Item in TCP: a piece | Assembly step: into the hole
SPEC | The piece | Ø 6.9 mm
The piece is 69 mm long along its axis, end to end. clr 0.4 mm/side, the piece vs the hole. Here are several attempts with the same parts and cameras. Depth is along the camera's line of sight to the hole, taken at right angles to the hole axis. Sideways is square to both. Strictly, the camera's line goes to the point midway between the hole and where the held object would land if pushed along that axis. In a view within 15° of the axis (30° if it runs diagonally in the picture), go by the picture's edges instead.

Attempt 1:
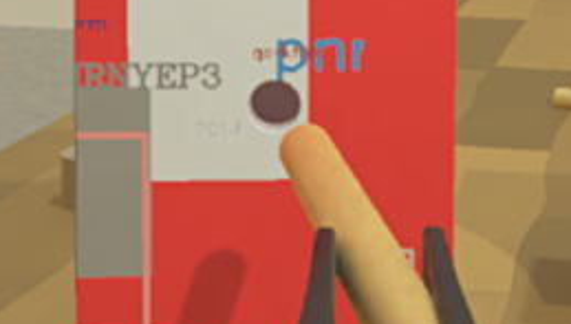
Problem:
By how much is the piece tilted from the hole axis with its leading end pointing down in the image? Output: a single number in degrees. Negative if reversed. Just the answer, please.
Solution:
-1
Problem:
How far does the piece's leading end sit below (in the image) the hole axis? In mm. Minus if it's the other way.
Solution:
0
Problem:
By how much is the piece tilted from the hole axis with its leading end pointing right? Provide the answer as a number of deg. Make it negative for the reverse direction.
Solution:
-11

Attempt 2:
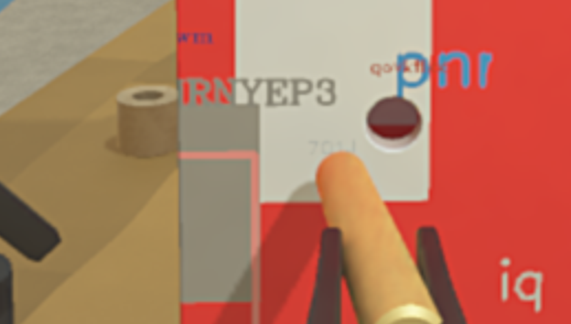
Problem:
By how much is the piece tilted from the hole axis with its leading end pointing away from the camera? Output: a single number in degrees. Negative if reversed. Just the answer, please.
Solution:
10
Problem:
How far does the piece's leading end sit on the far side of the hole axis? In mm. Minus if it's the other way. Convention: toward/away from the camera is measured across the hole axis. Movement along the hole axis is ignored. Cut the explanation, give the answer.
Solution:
4
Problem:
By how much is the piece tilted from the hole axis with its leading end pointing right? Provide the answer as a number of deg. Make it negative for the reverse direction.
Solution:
-5

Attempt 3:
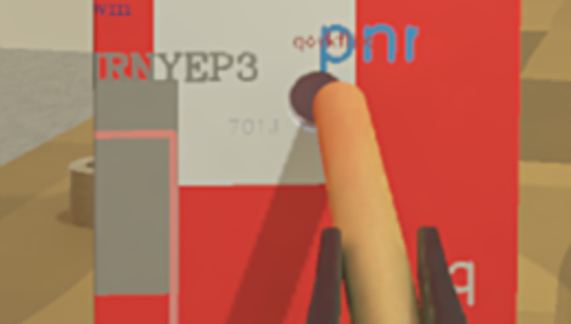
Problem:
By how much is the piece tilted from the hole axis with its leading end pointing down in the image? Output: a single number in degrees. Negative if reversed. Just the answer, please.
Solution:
-10
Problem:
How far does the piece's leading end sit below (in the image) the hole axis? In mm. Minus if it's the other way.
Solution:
0
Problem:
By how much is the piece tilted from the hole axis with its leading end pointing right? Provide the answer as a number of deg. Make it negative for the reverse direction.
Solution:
-5

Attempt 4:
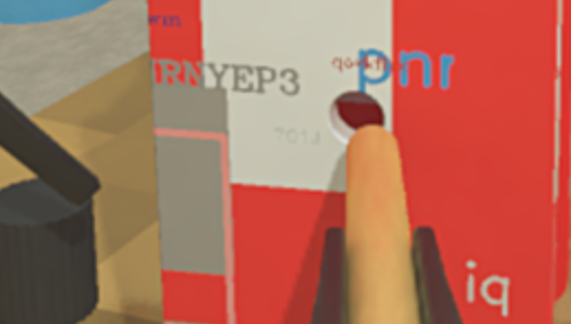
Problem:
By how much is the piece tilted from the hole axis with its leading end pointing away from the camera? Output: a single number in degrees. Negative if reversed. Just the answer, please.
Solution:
15
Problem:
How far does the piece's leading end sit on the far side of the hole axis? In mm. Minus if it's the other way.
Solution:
0
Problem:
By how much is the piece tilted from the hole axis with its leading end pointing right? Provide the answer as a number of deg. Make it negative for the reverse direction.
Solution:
-8

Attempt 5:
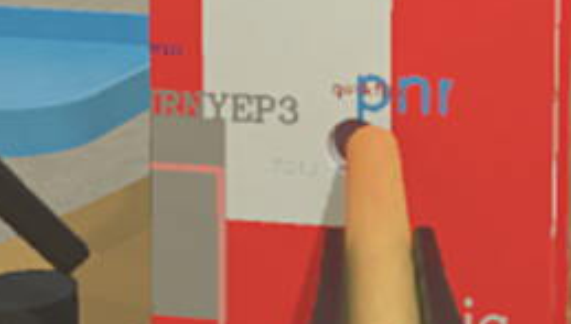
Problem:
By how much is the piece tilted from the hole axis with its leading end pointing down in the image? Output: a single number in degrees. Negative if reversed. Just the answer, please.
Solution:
1
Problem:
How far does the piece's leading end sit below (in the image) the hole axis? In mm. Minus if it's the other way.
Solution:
-1
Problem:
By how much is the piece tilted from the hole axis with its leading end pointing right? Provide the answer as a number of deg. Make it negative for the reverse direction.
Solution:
-13

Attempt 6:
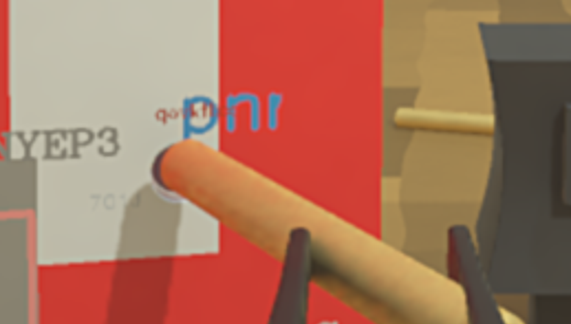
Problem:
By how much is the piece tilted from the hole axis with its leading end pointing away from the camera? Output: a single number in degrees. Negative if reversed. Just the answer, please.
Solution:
-3
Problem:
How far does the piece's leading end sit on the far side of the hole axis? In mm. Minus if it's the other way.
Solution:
-3
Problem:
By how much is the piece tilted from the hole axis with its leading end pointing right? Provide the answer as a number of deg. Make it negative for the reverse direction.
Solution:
-20

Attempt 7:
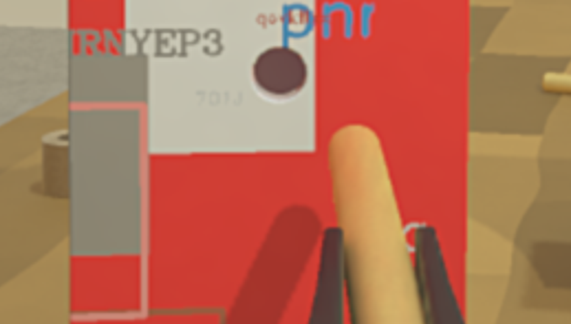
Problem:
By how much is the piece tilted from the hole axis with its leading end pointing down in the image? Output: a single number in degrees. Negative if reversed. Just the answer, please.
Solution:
0
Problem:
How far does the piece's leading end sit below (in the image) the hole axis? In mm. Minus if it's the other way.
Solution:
7
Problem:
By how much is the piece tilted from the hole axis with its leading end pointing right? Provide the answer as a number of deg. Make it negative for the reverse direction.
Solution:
-2

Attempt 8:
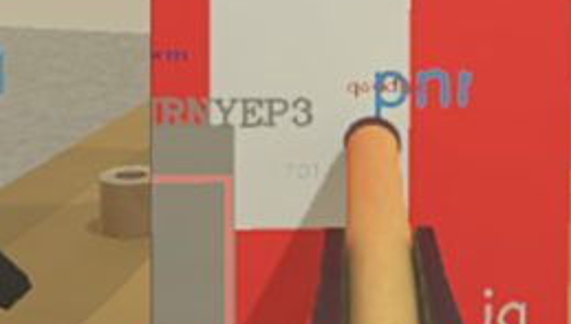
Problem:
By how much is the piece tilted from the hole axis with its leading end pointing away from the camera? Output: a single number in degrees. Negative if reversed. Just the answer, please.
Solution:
0
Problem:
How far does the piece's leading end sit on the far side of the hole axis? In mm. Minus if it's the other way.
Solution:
0
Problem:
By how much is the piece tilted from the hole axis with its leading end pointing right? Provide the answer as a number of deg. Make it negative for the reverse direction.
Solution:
0
